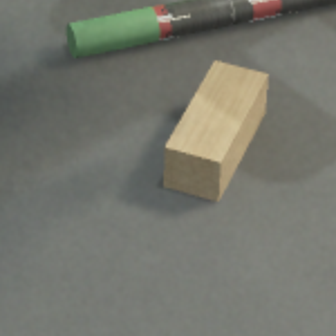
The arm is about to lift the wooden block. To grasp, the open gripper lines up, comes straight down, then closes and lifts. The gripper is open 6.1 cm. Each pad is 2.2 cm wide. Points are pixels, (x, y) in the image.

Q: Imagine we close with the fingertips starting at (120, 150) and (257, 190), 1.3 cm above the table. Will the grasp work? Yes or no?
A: Yes
